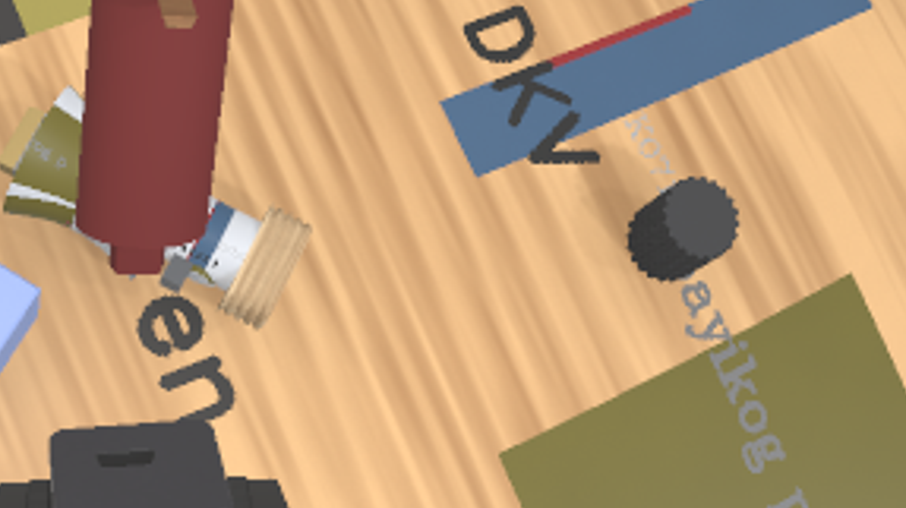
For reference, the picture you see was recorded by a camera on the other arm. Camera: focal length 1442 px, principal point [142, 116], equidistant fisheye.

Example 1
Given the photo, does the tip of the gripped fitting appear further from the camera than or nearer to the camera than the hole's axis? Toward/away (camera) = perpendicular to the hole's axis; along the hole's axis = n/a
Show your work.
Leading end at [136, 270], hole at [125, 458]
Gap along the axis ≈ 19.6 mm
Pushed straight in, it lands at [137, 433]
Its miss has a component of 25.0 px further from the camera
Scale that way ≈ 6.33 px/mm
Offset = 25.0 / 6.33 = 3.9 mm
Final answer: further
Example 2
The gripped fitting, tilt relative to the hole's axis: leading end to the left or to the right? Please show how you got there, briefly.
Leading end at [136, 270]
20 mm back along its center line: [155, 75]
If it were straight, that would be at [135, 75]
The difference has a component of 20.5 px to the right
At about 11.5 px/mm, that's 20.5 / 11.5 = 1.8 mm
Its rear end leans asin(1.8 / 20) = 5° that way, so its leading end points to the left
Final answer: left
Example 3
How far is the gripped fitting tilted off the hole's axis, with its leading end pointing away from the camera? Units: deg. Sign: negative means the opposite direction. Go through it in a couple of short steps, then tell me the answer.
If it were straight, the gripped fitting would be seen about 57° from end-on
It's seen about 58° from end-on
Its rear end leans 58 - 57 = 1° further from the camera, so its leading end points nearer to the camera
Final answer: -1
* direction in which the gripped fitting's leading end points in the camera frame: [-0.08, 0.90, 0.43]
